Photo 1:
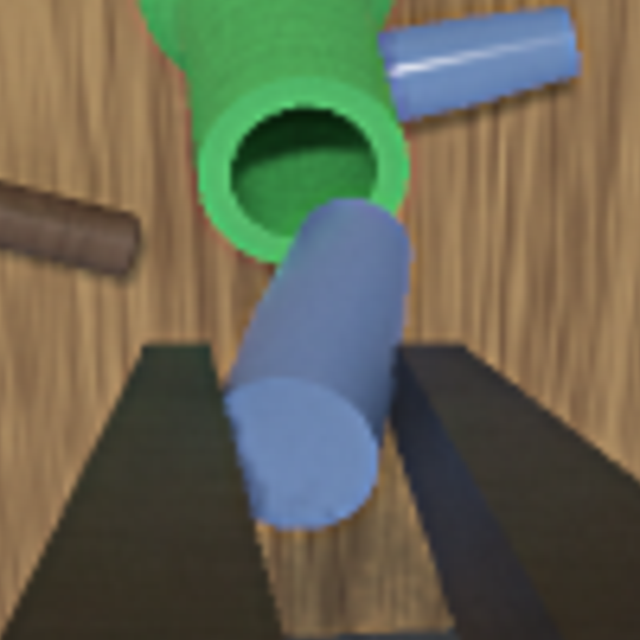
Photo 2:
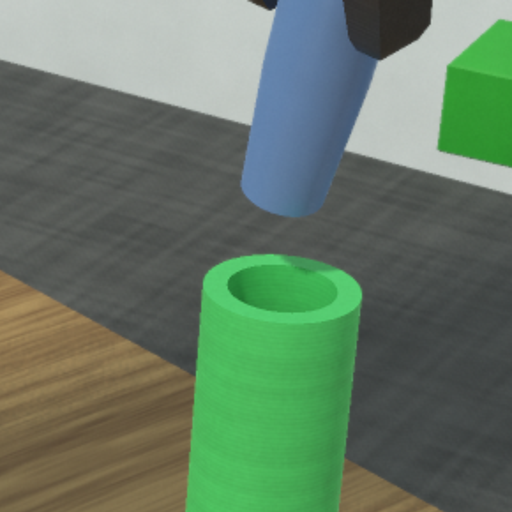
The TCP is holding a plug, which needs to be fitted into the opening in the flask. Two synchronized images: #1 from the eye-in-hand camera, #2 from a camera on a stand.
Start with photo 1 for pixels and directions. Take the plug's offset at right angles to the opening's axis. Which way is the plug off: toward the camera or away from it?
Away from the camera, 2 mm.
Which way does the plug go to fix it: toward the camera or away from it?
Toward the camera, 2 mm.
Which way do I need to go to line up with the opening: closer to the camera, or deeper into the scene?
Closer to the camera.
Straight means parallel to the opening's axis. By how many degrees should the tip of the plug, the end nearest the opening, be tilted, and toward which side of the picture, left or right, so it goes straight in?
13.5° to the left
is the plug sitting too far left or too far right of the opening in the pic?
too far right
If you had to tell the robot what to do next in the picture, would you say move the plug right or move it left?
I'd say move it left.
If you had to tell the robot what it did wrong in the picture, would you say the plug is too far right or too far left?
I'd say it's too far right.
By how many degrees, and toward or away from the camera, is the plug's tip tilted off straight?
3.9 degrees, away from the camera.
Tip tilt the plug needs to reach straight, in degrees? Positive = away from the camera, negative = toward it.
-3.9°
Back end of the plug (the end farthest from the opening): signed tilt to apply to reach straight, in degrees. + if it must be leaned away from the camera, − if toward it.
3.9°
